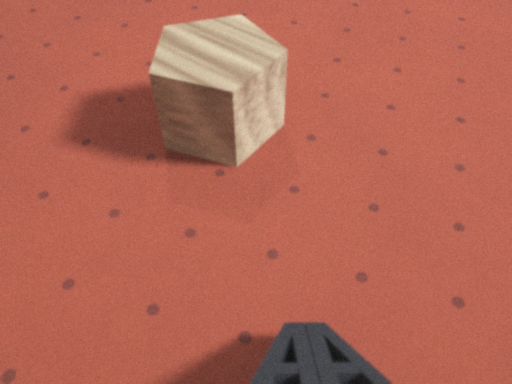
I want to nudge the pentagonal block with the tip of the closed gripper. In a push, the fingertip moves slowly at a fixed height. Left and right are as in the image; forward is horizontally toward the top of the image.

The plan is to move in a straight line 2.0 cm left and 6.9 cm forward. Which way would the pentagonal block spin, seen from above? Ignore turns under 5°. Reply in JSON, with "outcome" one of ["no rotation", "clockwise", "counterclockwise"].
{"outcome": "no rotation"}

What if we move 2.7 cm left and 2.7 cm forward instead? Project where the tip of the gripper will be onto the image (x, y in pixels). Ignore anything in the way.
[192, 240]

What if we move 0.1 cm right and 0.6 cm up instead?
[313, 330]
